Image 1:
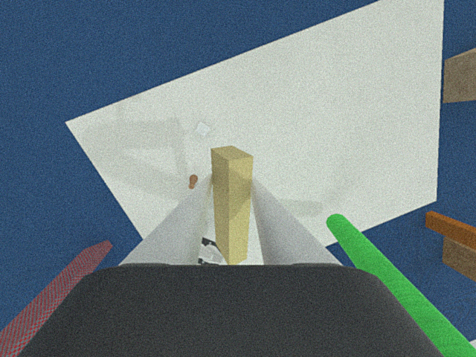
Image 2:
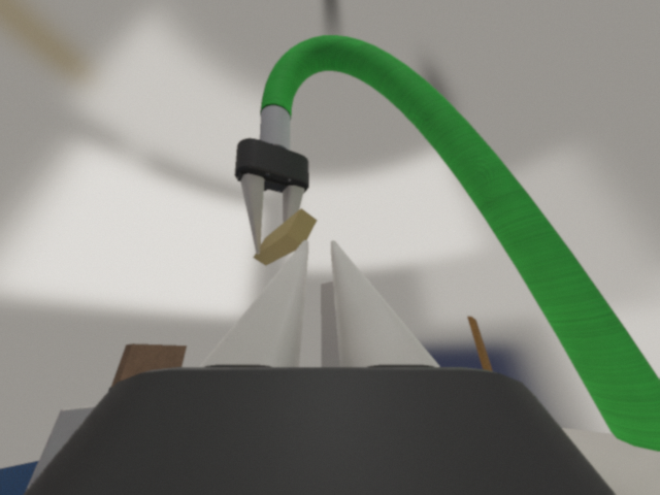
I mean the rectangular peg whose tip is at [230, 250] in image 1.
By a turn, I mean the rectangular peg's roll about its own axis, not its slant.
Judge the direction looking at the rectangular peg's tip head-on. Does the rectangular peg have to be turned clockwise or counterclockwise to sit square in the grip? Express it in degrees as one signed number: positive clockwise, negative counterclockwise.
-28.1
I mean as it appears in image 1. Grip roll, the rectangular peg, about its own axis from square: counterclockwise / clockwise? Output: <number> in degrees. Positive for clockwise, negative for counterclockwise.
-28.1
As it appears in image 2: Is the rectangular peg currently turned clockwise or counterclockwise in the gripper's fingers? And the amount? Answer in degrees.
clockwise, 28.1 degrees
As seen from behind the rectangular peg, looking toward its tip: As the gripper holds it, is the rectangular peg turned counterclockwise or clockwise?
counterclockwise
